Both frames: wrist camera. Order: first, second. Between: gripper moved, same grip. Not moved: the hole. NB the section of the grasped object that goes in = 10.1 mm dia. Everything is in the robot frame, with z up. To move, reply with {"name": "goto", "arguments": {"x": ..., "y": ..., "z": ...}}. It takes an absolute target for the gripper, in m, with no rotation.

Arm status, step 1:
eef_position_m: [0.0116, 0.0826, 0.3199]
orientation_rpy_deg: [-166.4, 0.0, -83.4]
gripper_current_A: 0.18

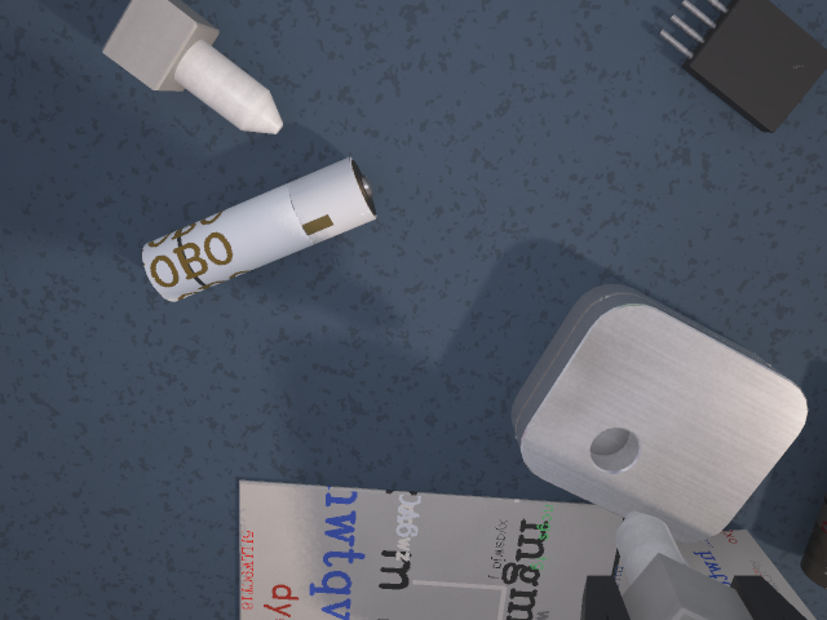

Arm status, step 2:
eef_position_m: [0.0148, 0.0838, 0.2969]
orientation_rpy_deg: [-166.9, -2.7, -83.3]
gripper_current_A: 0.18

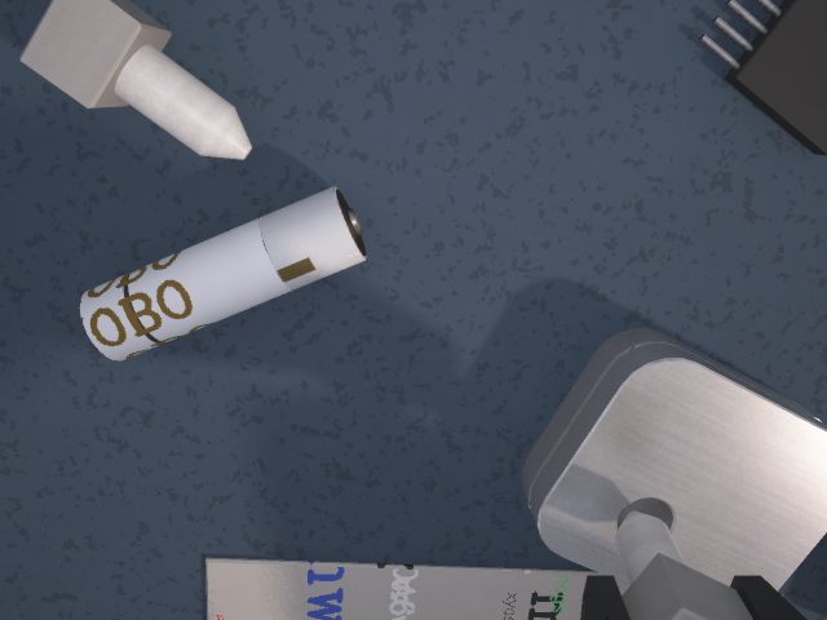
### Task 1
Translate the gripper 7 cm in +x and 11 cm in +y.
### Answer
{"name": "goto", "arguments": {"x": 0.0848, "y": 0.1938, "z": 0.2969}}
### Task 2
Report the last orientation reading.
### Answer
[-166.9, -2.7, -83.3]
